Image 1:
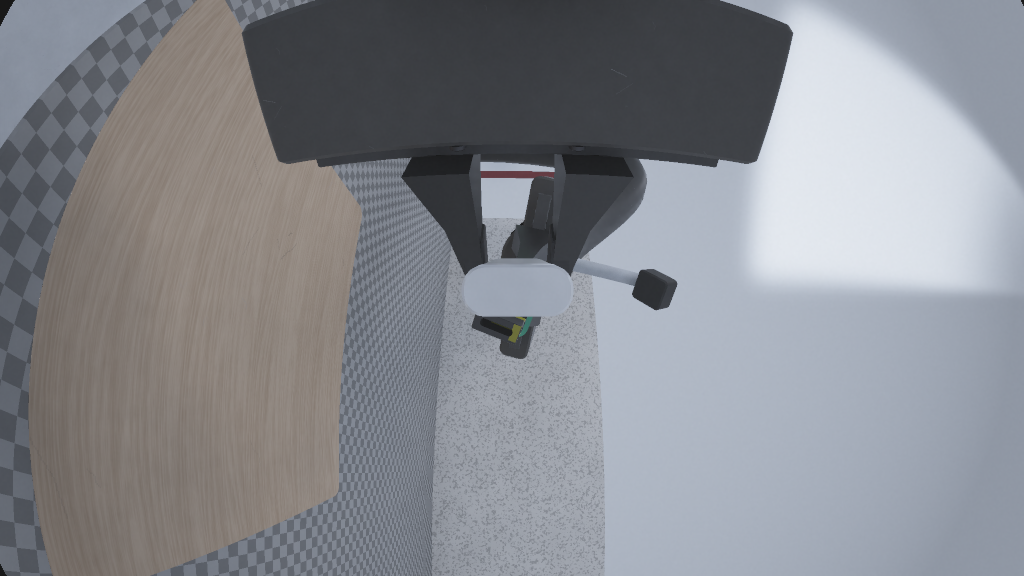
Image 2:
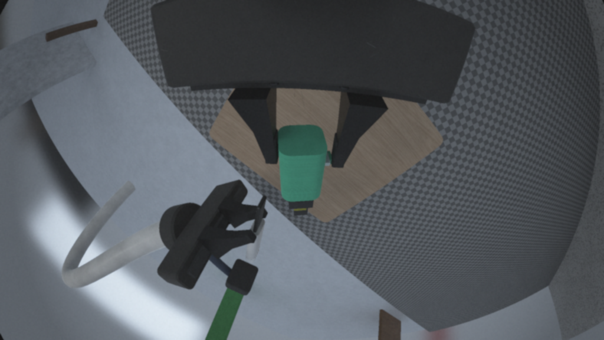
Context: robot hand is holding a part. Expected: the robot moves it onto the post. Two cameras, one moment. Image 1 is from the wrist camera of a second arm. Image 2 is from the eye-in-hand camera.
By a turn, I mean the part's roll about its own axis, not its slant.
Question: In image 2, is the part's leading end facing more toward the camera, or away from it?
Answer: away
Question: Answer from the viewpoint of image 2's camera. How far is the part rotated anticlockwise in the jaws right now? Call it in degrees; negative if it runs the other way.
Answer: 8
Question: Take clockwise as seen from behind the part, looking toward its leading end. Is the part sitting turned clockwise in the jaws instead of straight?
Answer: no
